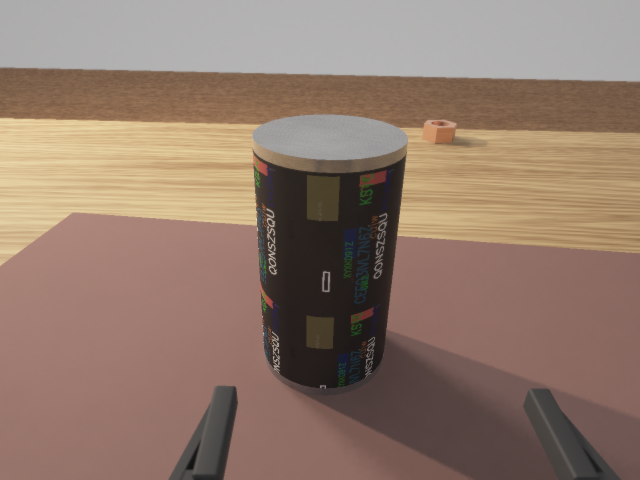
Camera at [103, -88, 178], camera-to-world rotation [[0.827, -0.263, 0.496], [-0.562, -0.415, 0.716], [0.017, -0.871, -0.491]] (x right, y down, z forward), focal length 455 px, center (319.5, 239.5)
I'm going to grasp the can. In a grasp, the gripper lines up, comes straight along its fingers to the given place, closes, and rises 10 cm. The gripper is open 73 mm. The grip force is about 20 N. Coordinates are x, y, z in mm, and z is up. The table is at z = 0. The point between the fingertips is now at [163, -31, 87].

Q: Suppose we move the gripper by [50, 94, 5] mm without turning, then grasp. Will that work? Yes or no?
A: Yes

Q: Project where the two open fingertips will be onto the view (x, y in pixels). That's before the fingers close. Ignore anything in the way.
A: [248, 202] and [410, 204]
